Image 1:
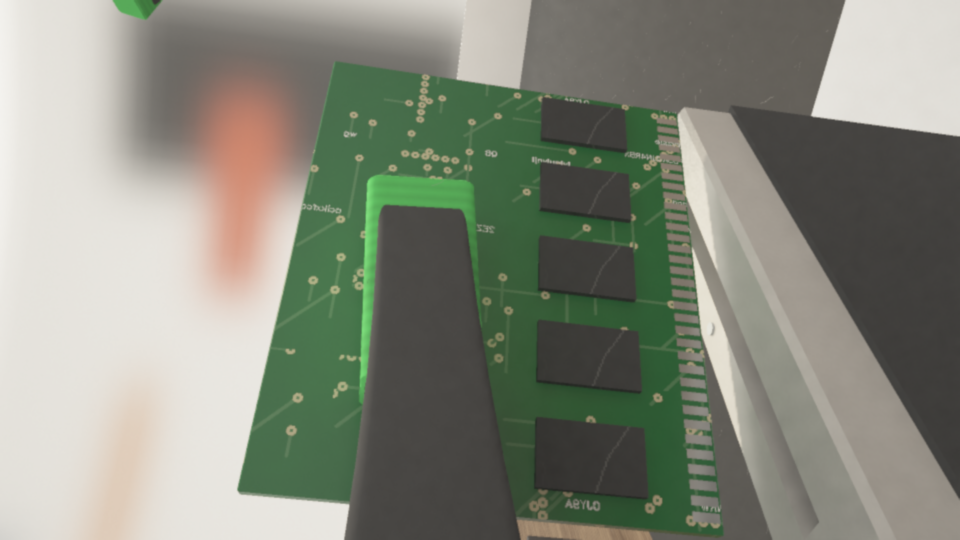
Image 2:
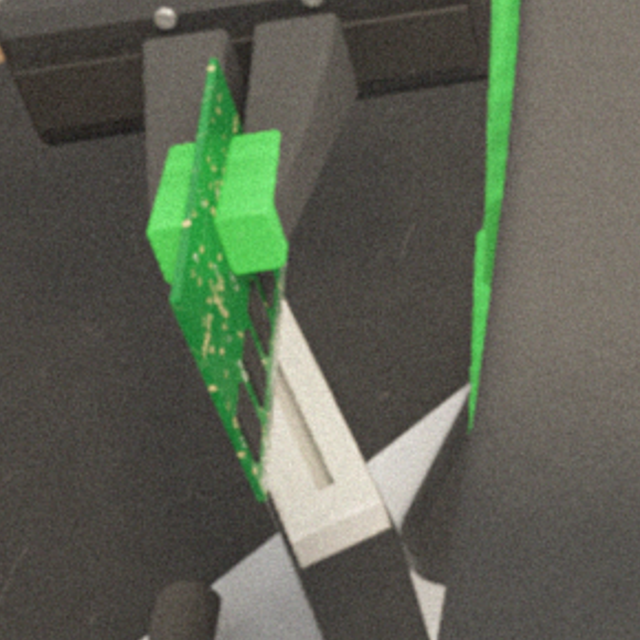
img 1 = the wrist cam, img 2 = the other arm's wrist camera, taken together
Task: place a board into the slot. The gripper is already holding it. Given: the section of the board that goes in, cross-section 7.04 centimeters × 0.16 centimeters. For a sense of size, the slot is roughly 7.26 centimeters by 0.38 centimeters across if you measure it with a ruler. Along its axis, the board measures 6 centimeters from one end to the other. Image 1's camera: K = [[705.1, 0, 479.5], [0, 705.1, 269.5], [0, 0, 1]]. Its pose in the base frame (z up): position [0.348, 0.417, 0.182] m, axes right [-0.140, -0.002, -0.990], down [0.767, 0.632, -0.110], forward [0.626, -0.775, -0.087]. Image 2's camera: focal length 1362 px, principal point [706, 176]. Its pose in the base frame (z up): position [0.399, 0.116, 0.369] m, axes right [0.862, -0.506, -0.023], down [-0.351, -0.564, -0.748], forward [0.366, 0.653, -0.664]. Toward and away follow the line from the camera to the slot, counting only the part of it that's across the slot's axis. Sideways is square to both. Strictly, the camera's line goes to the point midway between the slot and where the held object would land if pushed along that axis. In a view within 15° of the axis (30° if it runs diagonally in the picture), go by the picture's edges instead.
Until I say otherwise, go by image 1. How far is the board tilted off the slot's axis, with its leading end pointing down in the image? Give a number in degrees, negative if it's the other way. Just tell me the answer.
1

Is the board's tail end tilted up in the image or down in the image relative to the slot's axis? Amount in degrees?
up, 1°

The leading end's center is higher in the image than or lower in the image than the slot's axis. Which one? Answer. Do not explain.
higher

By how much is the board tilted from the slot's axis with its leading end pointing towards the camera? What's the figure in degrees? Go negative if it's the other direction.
-1

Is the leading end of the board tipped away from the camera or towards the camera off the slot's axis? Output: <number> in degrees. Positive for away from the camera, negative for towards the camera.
1

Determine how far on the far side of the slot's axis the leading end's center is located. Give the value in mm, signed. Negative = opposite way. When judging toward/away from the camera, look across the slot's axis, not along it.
2.1

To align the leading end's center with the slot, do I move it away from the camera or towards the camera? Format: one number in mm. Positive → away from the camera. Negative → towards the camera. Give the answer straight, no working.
-2.1

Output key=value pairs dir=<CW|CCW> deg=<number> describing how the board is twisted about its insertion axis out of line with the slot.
dir=CW deg=21

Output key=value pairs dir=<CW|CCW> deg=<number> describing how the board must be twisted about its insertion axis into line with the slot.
dir=CCW deg=21
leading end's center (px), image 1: [695, 291]
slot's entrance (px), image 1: [722, 306]
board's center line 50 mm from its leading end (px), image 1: [362, 249]
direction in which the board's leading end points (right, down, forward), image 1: [0.99, 0.12, 0.10]
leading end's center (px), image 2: [274, 369]
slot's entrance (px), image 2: [274, 371]
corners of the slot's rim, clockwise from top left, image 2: [221, 275], [236, 269], [335, 483], [318, 491]
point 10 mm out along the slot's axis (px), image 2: [263, 341]
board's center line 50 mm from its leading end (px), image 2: [209, 203]
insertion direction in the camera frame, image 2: [0.02, 0.75, 0.66]
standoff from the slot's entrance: 3.6 mm
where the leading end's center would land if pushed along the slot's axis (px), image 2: [277, 379]
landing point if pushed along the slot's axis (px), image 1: [718, 293]

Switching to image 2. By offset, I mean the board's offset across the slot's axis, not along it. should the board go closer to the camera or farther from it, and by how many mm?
farther from the camera, 2.8 mm

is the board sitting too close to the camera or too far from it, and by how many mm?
too close to the camera, 2.8 mm

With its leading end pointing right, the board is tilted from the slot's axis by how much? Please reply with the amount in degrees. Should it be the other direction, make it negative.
1

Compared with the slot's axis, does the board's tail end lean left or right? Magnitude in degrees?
left, 1°
